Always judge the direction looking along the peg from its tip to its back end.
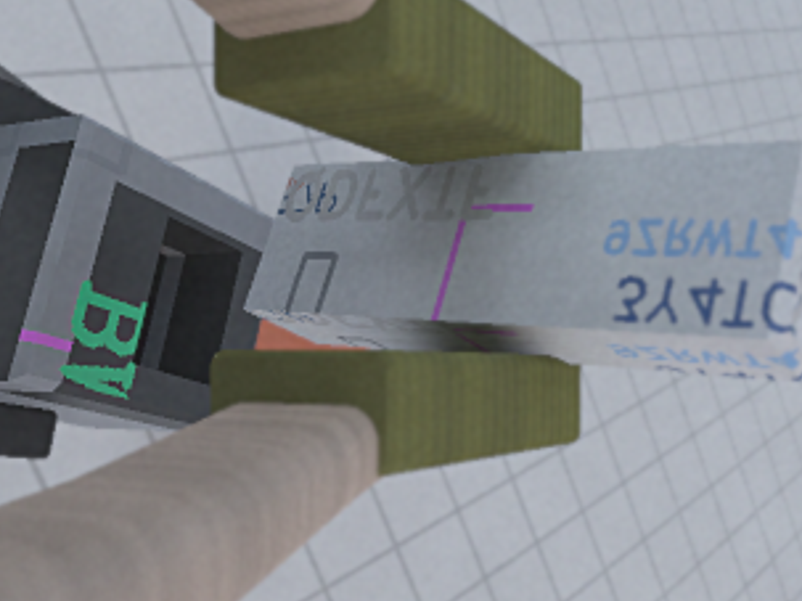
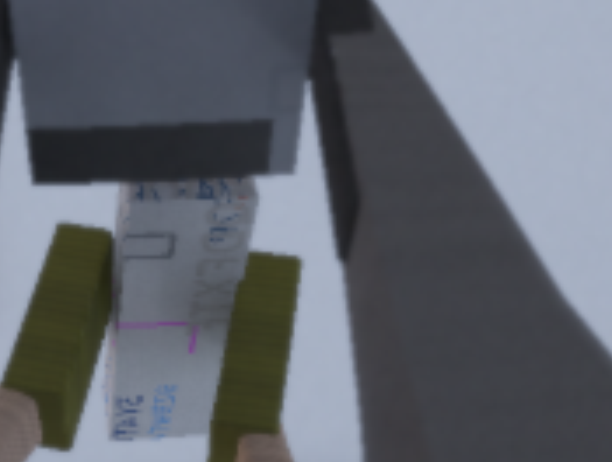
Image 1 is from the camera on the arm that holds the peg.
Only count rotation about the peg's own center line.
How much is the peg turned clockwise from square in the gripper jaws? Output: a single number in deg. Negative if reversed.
-19
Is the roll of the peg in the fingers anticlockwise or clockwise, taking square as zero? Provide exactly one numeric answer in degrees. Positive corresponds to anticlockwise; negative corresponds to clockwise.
19
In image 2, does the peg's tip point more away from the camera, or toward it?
toward
